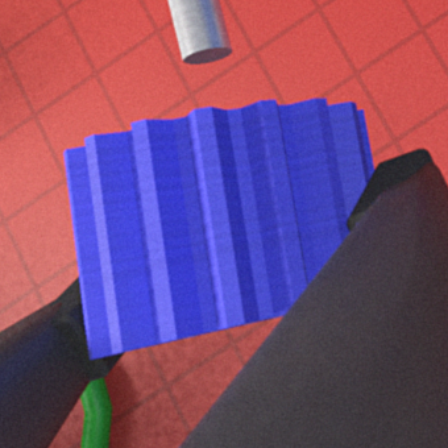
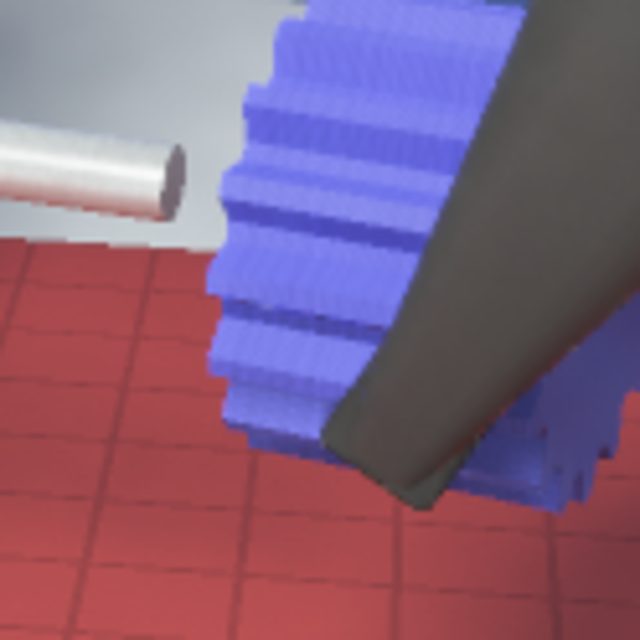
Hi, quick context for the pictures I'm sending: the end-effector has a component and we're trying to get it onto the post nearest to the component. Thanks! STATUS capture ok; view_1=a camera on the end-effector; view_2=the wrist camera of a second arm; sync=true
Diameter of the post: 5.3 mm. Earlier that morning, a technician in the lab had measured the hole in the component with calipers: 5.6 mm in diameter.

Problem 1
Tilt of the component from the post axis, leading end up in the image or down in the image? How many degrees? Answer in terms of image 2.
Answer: Up, 2 degrees

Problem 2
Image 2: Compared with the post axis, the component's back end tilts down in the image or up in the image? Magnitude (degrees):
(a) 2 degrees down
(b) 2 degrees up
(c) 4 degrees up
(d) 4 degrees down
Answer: a

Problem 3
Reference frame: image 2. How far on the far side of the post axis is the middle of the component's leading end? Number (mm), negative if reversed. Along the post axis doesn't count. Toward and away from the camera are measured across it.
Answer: -0.7

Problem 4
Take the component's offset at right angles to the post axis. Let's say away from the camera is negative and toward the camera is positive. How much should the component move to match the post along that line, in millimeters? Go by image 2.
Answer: -0.7 mm

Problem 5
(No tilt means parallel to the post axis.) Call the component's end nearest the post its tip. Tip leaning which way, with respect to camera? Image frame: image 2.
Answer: Away from the camera.

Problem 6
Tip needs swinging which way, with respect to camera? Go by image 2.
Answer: Toward the camera.
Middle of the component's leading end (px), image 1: [222, 135]
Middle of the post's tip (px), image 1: [208, 55]
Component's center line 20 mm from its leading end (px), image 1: [249, 313]
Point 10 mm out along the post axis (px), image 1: [229, 139]
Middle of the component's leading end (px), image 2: [299, 216]
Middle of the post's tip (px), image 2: [173, 183]
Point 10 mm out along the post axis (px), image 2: [317, 204]
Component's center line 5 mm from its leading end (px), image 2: [370, 229]
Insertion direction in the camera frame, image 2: [-0.92, -0.15, 0.36]
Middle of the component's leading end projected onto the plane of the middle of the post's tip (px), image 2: [168, 197]
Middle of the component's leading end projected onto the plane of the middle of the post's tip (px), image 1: [203, 59]
